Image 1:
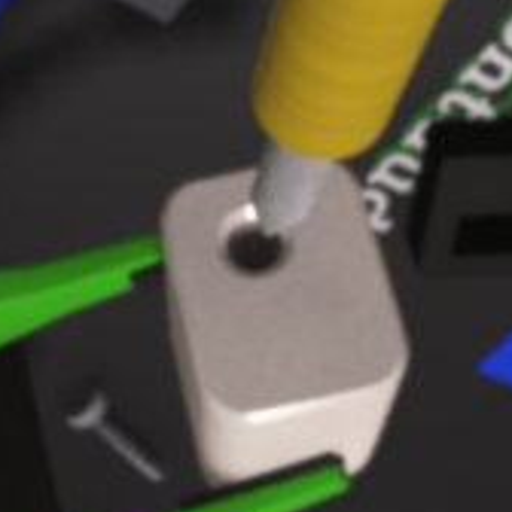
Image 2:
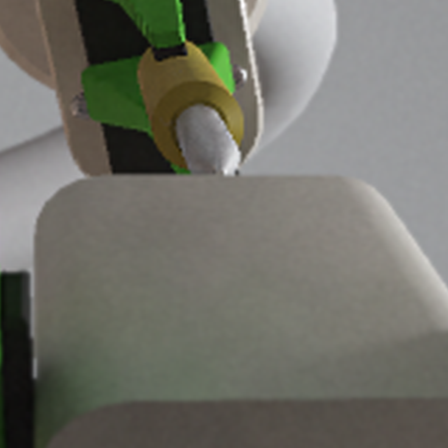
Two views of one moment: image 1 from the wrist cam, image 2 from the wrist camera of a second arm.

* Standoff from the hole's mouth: 24.8 mm
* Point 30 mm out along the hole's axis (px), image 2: (126, 172)
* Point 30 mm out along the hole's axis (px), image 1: (262, 122)
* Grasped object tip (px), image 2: (220, 173)
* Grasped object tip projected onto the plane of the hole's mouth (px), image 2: (257, 266)
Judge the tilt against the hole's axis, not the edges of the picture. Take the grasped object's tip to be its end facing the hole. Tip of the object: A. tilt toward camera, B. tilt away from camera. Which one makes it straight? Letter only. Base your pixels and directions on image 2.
B
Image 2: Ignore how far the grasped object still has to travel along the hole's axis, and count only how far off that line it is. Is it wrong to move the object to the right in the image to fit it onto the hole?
Yes
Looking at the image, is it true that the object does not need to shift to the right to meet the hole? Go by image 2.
Yes
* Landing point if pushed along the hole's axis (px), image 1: (260, 317)
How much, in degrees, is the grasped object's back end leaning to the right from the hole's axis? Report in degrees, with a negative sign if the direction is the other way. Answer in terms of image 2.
0
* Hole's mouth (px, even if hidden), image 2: (149, 283)
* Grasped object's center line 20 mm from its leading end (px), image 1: (303, 142)
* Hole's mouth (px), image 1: (254, 241)
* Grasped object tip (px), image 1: (267, 231)
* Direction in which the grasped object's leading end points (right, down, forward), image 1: [-0.09, 0.56, 0.82]
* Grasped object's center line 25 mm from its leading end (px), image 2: (200, 130)
